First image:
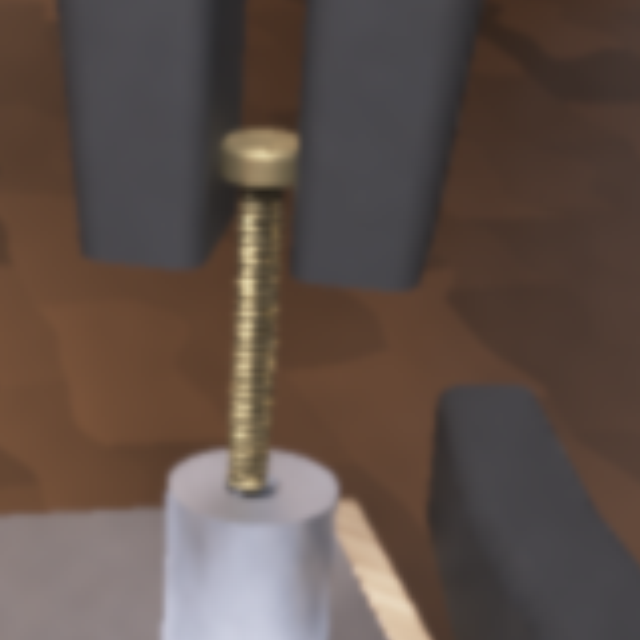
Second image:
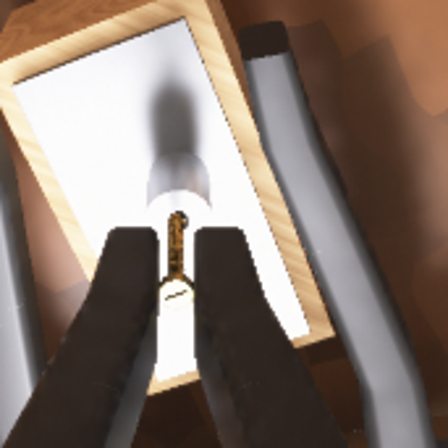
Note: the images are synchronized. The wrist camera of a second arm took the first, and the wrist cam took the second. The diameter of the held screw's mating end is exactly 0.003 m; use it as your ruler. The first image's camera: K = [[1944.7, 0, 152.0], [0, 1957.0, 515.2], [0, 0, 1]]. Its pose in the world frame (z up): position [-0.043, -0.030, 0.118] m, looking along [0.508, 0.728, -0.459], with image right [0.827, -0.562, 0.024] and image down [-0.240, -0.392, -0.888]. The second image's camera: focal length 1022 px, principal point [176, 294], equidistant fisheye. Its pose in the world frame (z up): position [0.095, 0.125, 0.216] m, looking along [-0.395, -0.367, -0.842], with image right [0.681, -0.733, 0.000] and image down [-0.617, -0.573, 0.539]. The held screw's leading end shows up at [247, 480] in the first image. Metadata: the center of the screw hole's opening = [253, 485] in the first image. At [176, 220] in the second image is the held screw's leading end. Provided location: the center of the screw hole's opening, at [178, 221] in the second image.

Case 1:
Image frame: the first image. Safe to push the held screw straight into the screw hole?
Yes. It's lined up and straight, so push it straight in.
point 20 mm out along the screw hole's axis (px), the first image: [268, 210]
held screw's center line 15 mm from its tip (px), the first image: [258, 278]
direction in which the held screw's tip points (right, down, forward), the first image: [-0.02, 0.89, 0.46]
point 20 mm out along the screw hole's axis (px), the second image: [179, 281]
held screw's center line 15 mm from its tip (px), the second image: [176, 264]
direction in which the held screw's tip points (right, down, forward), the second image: [0.00, -0.54, 0.84]
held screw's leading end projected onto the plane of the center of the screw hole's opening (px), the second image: [176, 219]
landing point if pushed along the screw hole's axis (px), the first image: [247, 482]
